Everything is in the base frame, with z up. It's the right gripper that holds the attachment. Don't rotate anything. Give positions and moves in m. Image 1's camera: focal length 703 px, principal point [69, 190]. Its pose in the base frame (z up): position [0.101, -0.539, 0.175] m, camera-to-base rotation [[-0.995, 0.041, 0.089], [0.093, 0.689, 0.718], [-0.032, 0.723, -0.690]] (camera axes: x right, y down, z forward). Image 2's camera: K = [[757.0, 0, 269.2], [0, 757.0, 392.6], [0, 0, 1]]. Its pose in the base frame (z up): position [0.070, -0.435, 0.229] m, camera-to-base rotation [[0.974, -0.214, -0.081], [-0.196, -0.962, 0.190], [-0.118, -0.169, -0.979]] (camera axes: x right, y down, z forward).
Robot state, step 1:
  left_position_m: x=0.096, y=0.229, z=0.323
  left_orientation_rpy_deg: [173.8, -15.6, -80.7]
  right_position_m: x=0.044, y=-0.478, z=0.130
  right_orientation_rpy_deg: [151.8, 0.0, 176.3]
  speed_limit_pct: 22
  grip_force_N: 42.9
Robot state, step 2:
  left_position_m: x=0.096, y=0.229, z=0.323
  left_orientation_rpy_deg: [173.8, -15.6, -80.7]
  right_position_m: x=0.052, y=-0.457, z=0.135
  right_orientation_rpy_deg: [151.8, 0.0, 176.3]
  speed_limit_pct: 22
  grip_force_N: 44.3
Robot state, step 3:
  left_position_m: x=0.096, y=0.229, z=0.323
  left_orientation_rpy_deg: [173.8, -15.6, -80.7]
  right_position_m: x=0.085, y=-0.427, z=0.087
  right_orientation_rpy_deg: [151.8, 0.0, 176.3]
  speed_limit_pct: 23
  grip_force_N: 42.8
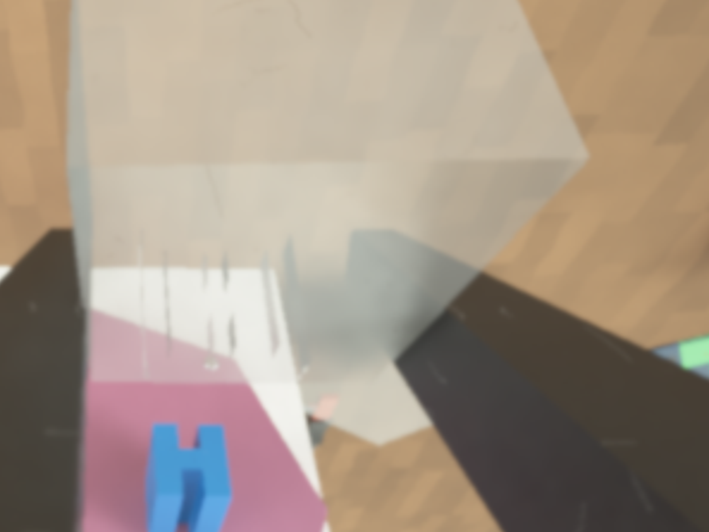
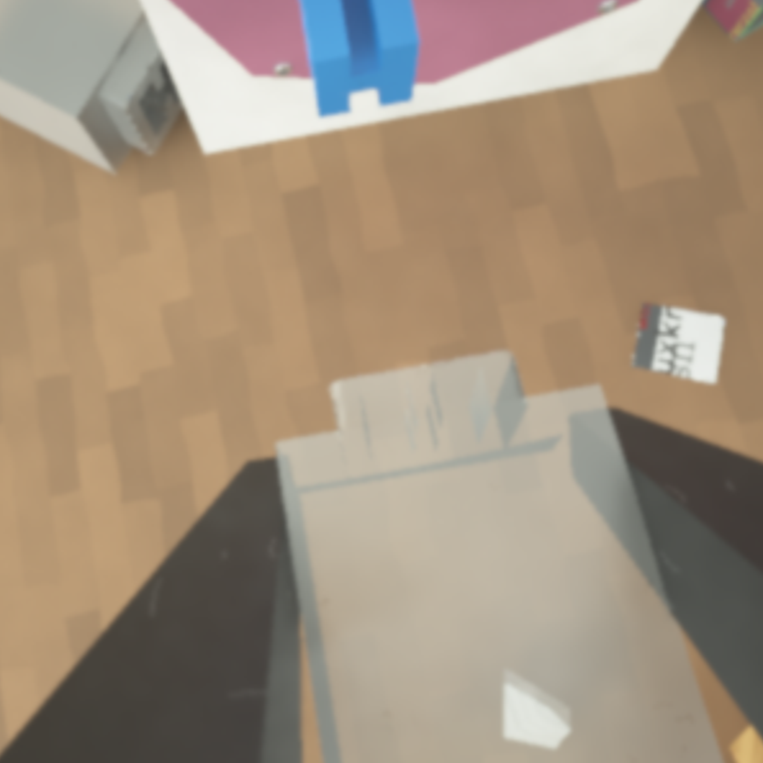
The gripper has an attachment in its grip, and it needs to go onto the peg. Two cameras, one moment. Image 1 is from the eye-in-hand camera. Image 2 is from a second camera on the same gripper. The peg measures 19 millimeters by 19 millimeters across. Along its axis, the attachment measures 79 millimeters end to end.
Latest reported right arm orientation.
[151.8, 0.0, 176.3]
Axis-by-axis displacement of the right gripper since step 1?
x=0.041, y=0.051, z=-0.043
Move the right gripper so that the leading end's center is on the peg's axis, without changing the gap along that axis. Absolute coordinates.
x=0.085, y=-0.427, z=0.093
